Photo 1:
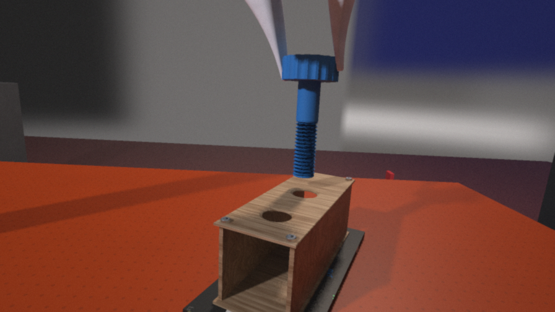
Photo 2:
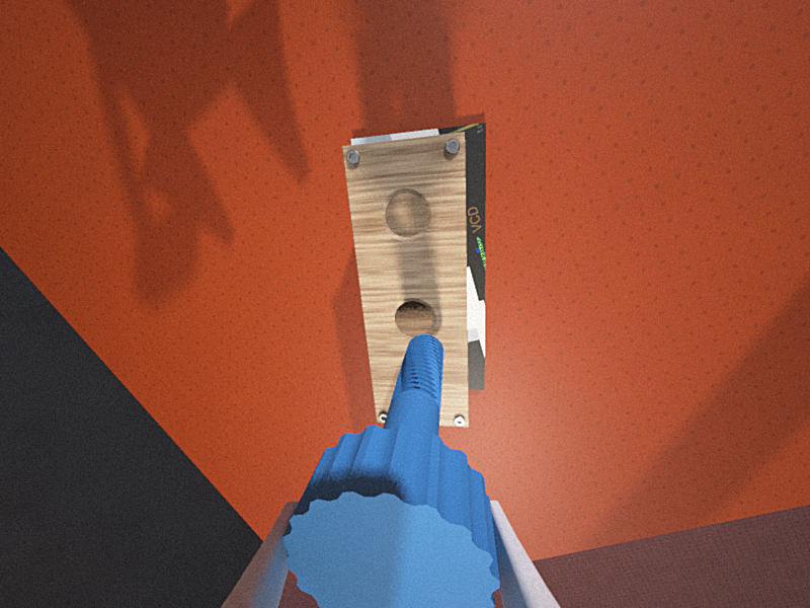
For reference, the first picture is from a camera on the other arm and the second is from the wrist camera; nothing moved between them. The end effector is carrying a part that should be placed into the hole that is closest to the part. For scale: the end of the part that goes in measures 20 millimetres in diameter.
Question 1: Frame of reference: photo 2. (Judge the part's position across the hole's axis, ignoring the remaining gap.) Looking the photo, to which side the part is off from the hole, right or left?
Right

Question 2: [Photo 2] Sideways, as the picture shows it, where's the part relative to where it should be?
Too far right

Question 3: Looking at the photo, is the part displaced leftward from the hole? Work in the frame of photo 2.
No

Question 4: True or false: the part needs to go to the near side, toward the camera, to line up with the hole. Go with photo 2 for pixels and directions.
True

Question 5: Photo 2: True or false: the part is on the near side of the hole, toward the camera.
False
